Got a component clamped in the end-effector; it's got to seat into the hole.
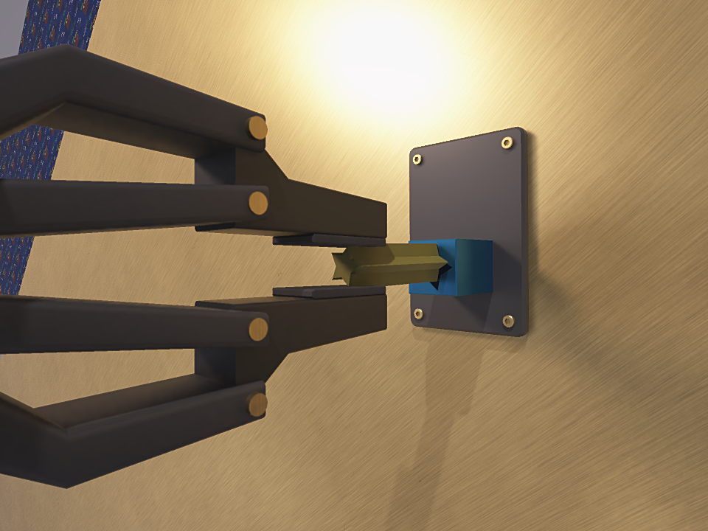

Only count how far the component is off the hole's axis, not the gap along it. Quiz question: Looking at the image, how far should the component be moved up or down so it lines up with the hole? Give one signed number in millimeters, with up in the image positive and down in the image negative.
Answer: -1.7 mm
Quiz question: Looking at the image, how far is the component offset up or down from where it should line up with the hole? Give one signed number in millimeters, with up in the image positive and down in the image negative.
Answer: +1.7 mm
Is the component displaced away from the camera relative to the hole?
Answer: No
